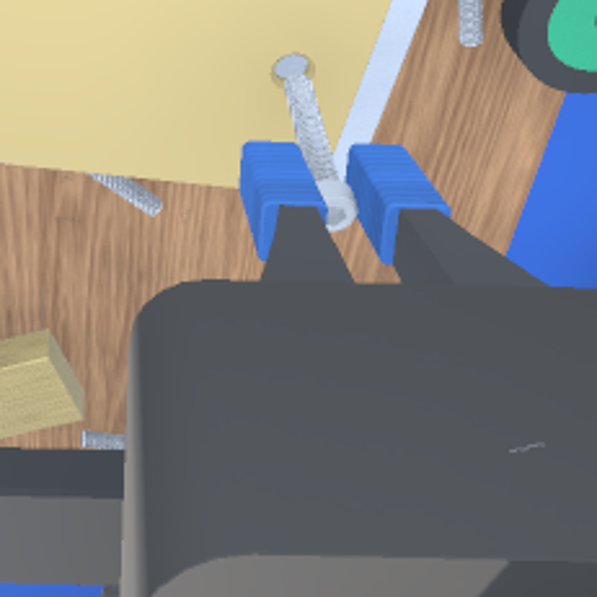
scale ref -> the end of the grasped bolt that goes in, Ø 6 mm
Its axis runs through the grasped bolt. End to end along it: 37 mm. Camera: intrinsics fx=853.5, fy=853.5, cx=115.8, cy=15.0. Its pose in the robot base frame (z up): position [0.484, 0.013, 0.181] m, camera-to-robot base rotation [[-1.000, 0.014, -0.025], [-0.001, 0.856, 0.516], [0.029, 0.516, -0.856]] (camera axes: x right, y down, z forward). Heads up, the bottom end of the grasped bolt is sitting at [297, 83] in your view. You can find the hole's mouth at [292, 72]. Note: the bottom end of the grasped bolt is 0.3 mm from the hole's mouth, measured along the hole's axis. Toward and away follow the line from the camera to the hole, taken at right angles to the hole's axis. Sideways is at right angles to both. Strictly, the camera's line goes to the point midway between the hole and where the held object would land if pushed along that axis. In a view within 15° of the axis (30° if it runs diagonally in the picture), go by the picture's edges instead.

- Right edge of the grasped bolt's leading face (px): [310, 79]
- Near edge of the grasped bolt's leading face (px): [293, 73]
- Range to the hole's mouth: 18.6 cm
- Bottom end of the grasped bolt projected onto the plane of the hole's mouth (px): [297, 82]
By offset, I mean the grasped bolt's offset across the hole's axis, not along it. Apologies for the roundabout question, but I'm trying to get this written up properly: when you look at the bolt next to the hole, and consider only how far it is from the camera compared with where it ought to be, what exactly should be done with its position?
Move it closer to the camera
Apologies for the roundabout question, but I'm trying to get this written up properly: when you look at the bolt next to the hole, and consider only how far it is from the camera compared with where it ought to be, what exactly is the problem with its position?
It's too far from the camera
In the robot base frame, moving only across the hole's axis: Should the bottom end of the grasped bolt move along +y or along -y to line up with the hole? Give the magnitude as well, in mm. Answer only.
2.8 mm -y
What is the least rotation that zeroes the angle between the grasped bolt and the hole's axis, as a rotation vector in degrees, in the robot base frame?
[4, -2, 0]
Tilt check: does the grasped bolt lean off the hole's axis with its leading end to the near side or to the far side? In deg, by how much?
2 degrees to the near side
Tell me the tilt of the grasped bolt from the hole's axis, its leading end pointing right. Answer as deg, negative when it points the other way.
3
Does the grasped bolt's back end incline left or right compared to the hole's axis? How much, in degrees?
3 degrees left
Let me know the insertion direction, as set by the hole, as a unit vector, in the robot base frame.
[0.00, 0.00, -1.00]
